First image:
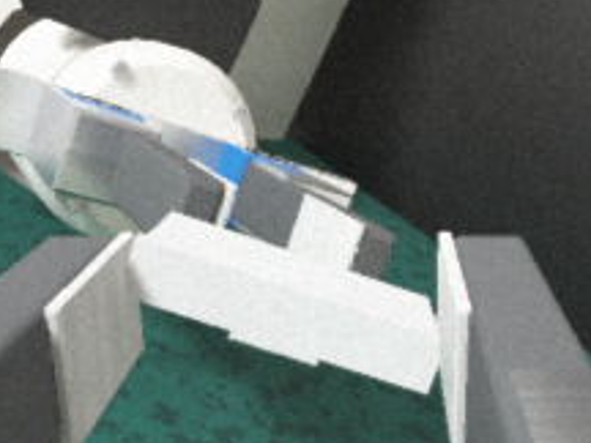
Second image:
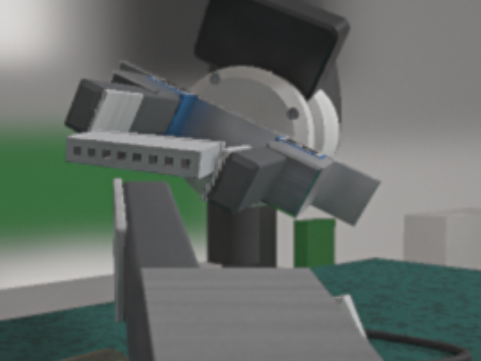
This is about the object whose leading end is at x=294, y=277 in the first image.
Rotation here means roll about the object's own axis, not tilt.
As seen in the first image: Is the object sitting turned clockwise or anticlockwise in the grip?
clockwise
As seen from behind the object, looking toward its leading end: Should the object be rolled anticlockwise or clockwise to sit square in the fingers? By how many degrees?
19.7 degrees anticlockwise
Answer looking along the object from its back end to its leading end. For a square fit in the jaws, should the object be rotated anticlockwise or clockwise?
anticlockwise
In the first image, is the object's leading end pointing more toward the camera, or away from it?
away
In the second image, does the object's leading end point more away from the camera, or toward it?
toward
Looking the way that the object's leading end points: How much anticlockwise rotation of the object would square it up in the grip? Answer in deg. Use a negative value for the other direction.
19.7
